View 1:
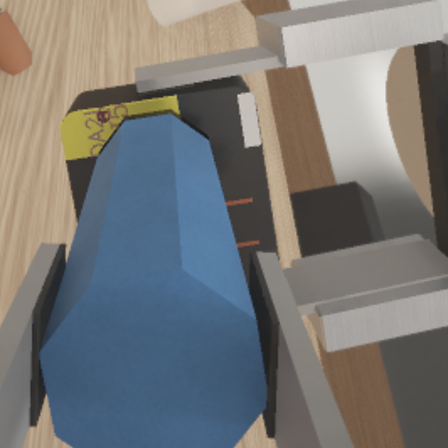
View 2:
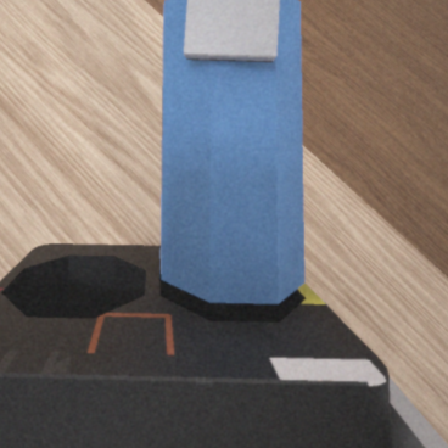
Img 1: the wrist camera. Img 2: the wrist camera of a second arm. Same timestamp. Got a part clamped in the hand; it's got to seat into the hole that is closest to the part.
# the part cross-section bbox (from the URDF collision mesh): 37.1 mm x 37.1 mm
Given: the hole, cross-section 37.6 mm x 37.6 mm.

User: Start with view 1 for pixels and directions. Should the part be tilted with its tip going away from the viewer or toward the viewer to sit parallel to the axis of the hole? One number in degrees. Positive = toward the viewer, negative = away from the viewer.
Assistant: 0
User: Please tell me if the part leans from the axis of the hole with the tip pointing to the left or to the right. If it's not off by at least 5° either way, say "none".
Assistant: none
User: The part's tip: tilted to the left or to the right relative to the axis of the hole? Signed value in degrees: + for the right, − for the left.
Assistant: 0
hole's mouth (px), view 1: [156, 165]
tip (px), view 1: [156, 171]
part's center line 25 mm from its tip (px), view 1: [156, 214]
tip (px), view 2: [226, 268]
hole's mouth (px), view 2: [226, 283]
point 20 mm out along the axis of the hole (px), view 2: [226, 210]
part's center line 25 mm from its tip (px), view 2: [226, 178]
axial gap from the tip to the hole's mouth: 4.0 mm
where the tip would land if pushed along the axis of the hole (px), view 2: [226, 283]
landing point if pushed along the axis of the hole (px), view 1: [156, 165]
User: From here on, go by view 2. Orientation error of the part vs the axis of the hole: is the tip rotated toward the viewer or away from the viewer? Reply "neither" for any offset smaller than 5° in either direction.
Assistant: neither
